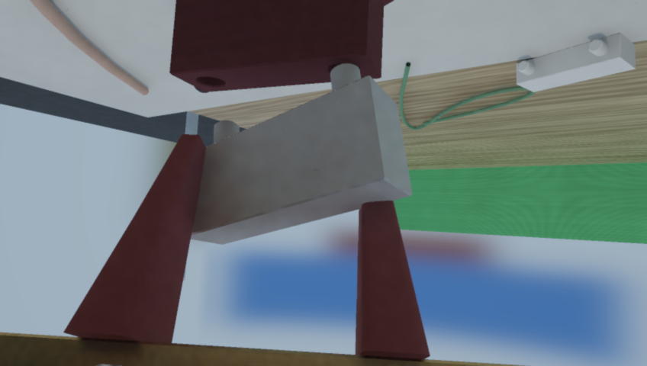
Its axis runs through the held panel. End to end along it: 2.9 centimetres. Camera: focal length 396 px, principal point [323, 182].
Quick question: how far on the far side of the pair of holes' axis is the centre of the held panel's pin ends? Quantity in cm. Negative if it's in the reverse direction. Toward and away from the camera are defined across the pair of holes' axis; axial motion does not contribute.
-0.11
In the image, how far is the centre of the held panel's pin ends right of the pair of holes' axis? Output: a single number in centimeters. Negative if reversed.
0.21
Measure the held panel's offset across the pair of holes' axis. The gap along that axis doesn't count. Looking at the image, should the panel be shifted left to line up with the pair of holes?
Yes
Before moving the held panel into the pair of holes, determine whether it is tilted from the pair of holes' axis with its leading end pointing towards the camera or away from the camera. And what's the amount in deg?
Away, 16°
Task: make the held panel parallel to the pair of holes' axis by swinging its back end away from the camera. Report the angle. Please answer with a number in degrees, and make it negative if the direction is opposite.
16
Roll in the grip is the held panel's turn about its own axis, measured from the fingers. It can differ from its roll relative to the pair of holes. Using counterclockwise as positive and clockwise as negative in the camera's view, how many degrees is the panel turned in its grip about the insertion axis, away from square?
+32°
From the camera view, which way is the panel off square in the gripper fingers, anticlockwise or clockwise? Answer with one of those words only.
anticlockwise
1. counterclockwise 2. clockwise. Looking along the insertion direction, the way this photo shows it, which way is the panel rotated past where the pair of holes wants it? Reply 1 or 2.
1
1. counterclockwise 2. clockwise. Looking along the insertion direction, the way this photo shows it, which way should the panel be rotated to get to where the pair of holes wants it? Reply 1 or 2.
2
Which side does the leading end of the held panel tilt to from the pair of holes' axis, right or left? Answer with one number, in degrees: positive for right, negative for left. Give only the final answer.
-5
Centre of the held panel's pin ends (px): [280, 100]
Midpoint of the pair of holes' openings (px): [272, 76]
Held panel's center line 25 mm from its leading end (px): [285, 199]
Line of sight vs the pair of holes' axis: 70°
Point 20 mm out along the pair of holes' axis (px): [267, 158]
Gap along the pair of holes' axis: 0.61 cm
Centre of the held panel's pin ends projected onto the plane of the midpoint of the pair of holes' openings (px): [281, 76]
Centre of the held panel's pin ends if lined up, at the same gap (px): [271, 101]
